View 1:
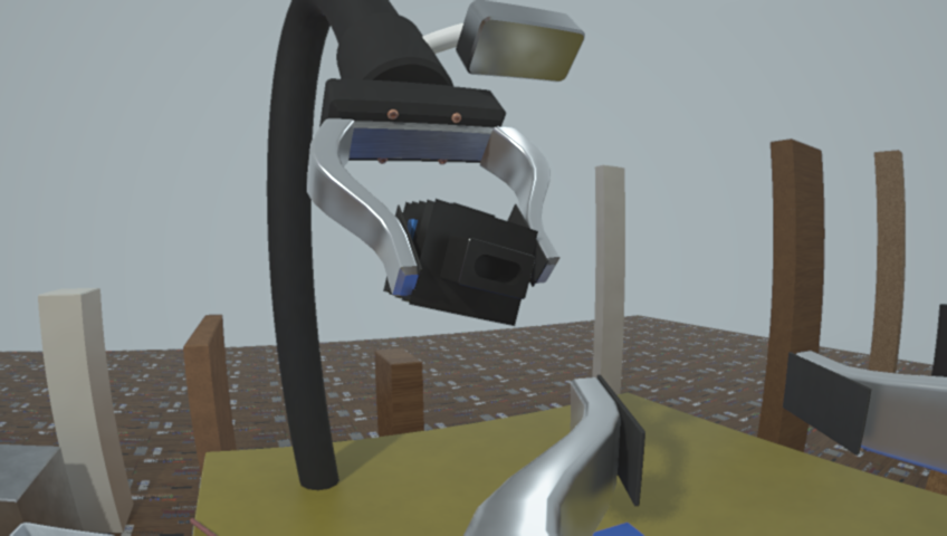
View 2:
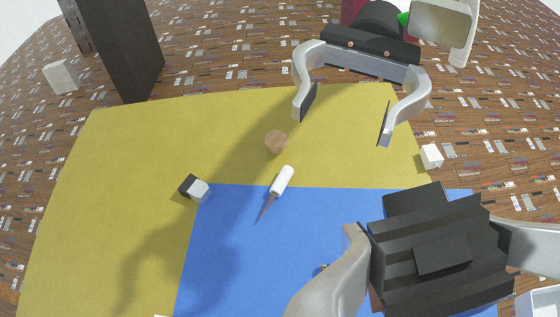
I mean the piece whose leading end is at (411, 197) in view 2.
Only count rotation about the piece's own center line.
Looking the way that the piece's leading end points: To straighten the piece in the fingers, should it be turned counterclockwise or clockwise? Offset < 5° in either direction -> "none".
Clockwise
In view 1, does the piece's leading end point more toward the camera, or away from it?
Toward
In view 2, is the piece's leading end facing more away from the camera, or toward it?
Away
